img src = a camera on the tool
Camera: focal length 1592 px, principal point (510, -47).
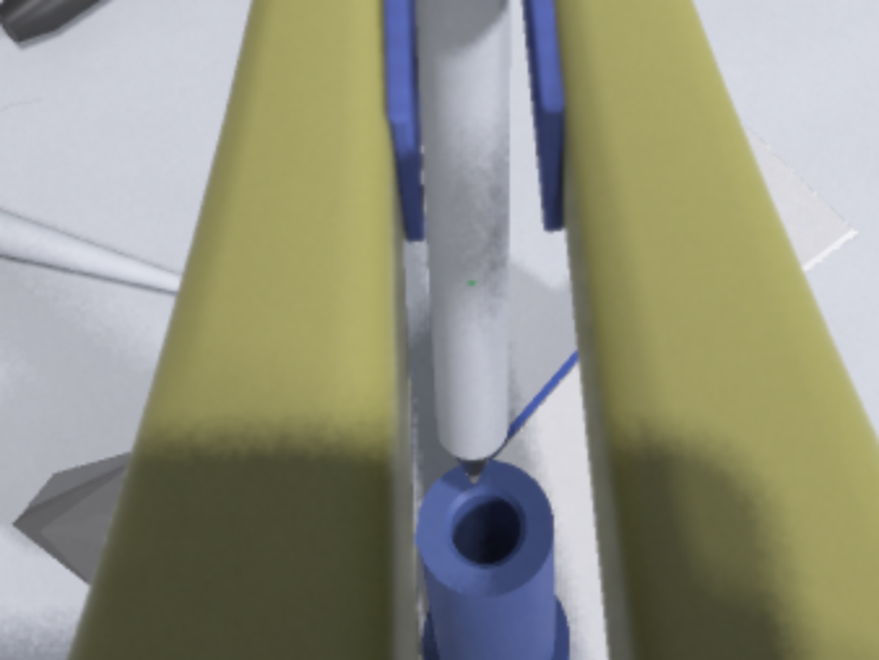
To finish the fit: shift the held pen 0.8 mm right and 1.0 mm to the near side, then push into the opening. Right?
No. Tilt the held pen's rear end 2° left and 6° to the near side, pivoting on its bottom. Then make that move, and slide it straight in.
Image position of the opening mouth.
(485, 526)
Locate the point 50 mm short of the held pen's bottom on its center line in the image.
(466, 186)
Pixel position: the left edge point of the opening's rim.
(450, 530)
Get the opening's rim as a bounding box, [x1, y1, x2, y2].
[450, 492, 520, 562]
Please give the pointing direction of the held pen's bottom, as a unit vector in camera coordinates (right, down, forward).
[0.00, 0.73, 0.69]
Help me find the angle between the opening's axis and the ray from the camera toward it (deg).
20°
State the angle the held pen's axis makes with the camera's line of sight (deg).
28°
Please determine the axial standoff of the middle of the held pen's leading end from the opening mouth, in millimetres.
11.2 mm
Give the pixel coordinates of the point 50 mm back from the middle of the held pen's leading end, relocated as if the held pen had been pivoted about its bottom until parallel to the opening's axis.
(449, 245)
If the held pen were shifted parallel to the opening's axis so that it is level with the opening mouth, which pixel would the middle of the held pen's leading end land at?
(477, 518)
